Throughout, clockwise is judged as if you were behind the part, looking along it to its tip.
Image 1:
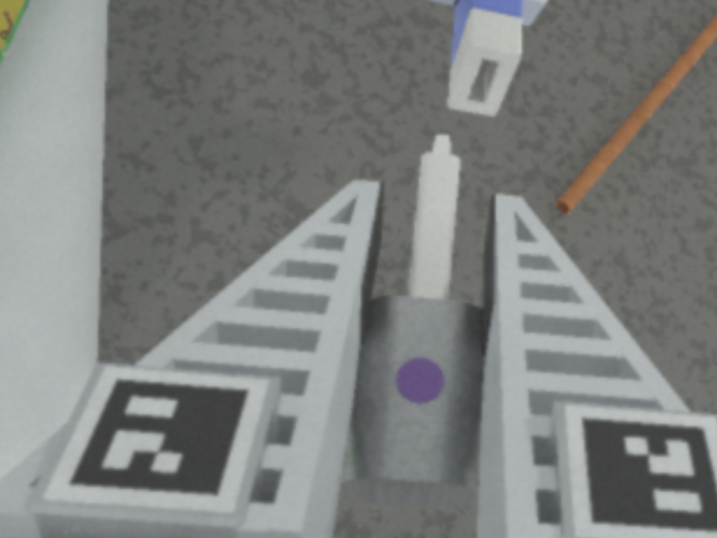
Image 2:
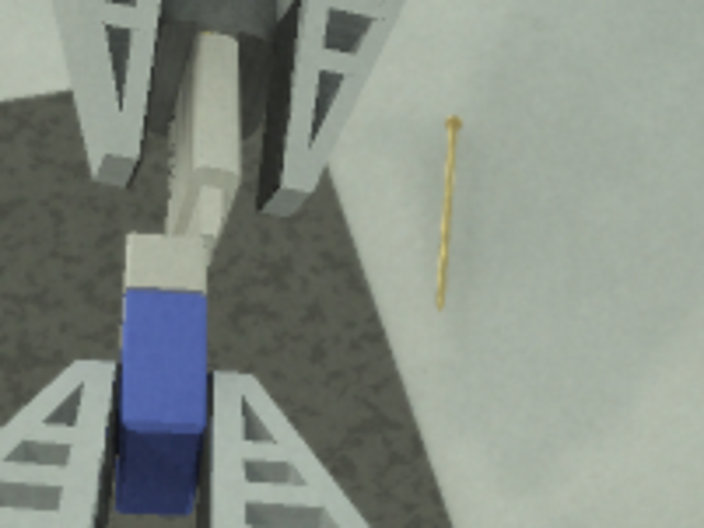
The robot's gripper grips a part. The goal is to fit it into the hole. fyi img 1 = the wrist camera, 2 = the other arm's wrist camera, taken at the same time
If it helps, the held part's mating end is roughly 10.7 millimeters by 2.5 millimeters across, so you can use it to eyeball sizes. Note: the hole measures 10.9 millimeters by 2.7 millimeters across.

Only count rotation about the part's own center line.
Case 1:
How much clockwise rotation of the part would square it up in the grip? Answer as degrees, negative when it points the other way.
0
